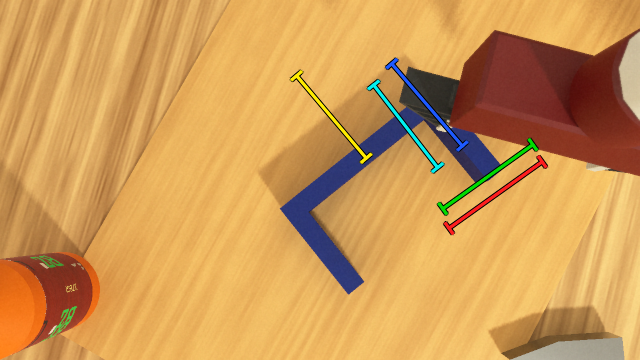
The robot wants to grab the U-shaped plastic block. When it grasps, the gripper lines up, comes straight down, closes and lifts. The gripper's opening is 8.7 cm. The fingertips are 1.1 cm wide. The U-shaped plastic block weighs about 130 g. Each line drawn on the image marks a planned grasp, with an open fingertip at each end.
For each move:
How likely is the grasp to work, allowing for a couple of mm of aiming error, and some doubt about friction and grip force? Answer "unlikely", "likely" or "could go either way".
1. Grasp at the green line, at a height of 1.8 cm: likely
